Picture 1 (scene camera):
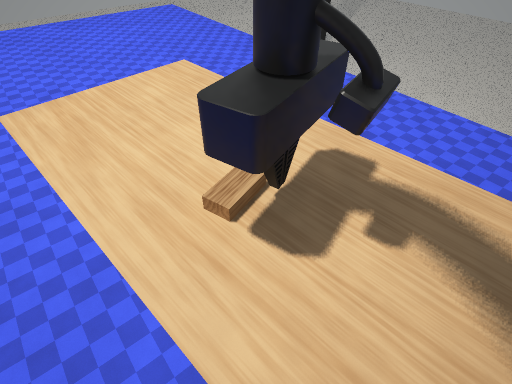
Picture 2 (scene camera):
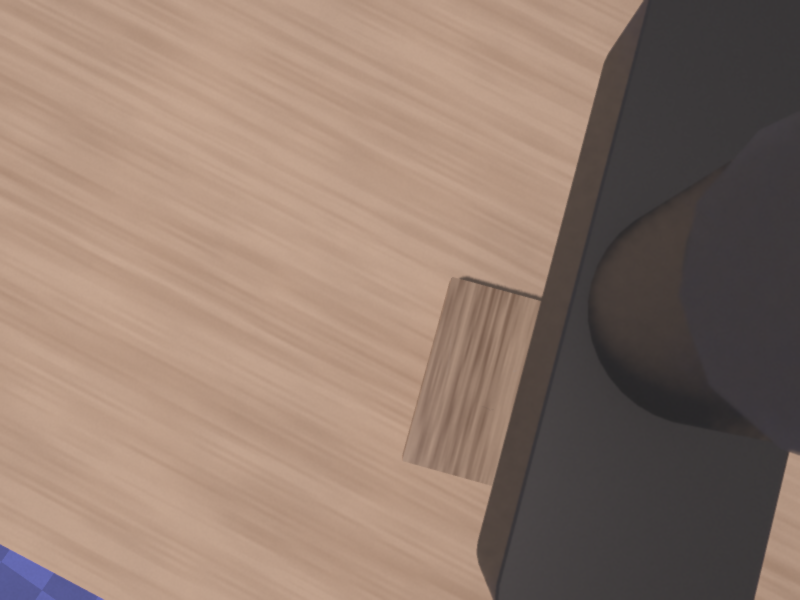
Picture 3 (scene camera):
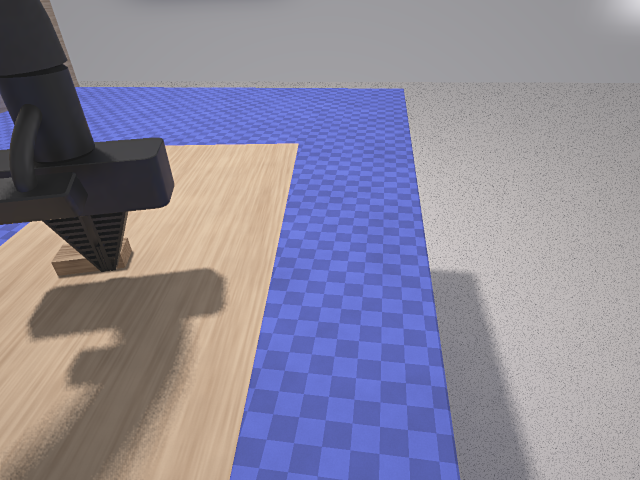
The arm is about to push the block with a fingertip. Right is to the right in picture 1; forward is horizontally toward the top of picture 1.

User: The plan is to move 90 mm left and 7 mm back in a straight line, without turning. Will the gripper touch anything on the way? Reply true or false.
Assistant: true
